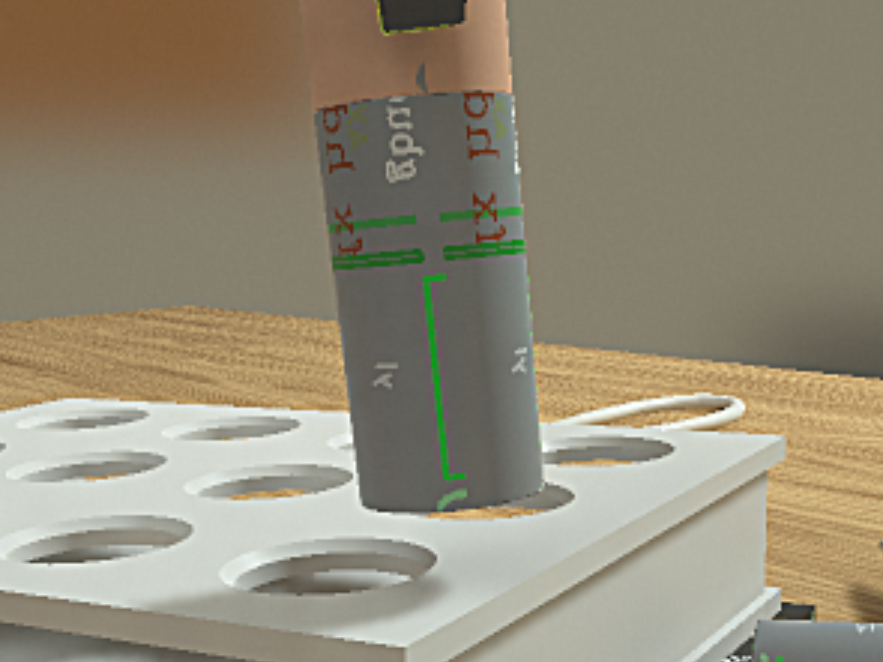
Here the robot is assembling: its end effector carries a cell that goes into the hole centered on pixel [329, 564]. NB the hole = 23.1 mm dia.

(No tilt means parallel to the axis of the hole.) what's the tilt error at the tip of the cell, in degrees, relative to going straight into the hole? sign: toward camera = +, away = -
+2.7°
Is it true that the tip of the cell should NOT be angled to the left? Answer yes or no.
no
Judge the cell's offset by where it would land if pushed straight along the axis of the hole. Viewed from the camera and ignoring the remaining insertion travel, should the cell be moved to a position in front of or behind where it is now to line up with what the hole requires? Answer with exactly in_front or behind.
behind
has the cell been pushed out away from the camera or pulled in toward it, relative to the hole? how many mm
pulled in toward the camera, 8.6 mm
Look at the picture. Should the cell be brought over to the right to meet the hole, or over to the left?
left
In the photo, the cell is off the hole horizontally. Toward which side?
The right side
